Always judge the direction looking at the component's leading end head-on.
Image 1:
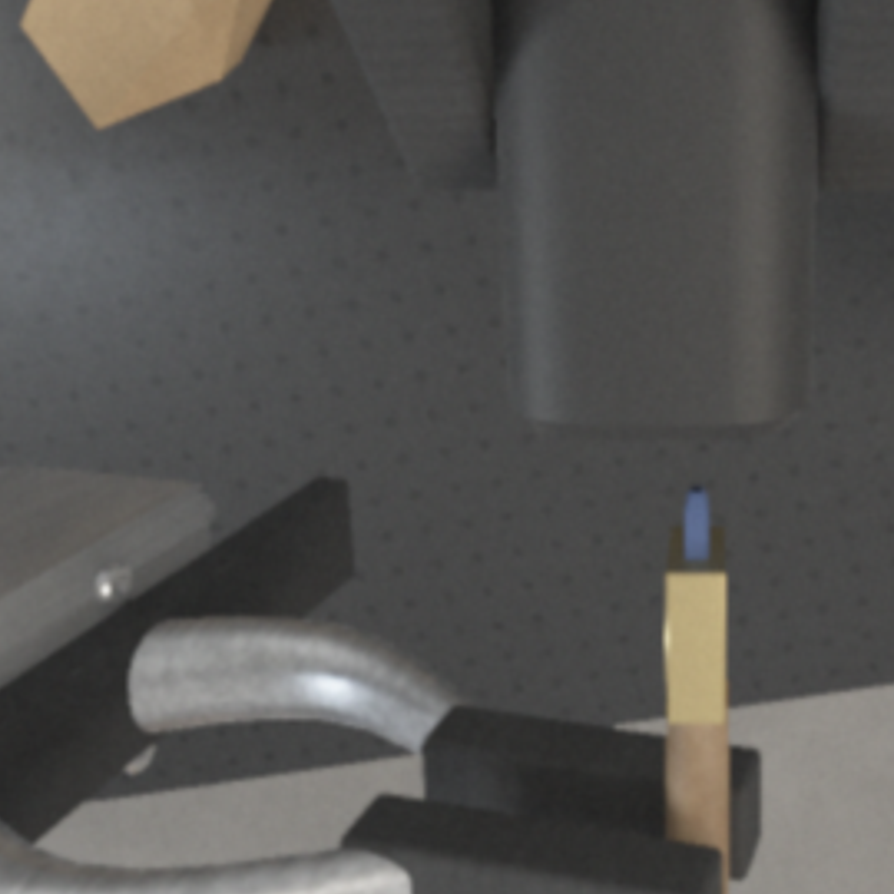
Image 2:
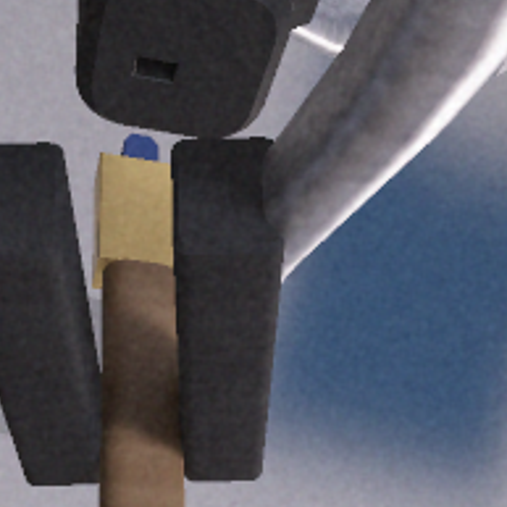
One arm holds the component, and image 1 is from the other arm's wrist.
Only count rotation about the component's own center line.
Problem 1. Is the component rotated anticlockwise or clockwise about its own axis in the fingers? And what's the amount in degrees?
anticlockwise, 14°
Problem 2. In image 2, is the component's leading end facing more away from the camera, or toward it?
away
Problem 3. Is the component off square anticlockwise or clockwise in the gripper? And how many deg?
anticlockwise, 14°
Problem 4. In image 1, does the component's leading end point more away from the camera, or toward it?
toward
